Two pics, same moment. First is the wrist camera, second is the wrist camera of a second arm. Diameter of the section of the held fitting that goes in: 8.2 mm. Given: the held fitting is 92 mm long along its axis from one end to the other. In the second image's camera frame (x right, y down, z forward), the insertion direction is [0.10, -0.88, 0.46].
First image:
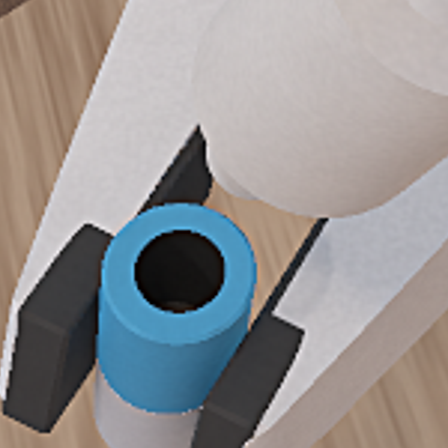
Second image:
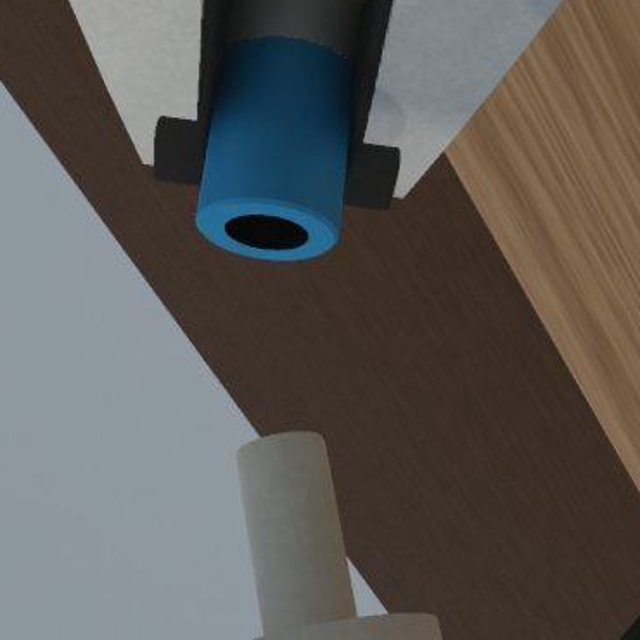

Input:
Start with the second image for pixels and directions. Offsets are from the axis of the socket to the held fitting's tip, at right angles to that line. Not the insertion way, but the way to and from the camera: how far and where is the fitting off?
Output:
3 mm too close to the camera
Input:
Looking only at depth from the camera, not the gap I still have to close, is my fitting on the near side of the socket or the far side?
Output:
It's on the near side.
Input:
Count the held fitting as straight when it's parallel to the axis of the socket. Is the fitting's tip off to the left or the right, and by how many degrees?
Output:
The left, 16°
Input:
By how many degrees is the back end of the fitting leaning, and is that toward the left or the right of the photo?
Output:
16°, toward the right.
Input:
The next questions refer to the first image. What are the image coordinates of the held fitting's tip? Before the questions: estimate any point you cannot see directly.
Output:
(250, 156)
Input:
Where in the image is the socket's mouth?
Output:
(180, 271)
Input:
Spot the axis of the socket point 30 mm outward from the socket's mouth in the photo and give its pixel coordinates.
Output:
(197, 129)
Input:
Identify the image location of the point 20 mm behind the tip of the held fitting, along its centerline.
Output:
(329, 83)
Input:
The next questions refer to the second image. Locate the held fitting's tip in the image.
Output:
(279, 445)
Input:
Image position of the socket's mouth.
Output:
(266, 232)
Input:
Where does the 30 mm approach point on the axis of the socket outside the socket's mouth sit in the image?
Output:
(226, 535)
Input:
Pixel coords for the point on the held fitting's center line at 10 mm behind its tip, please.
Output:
(298, 555)
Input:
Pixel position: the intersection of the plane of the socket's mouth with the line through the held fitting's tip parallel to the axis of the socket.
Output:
(306, 223)
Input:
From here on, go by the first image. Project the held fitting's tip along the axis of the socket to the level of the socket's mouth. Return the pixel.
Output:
(233, 258)
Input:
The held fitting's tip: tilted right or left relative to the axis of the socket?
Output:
left
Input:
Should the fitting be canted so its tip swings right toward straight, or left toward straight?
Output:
Right
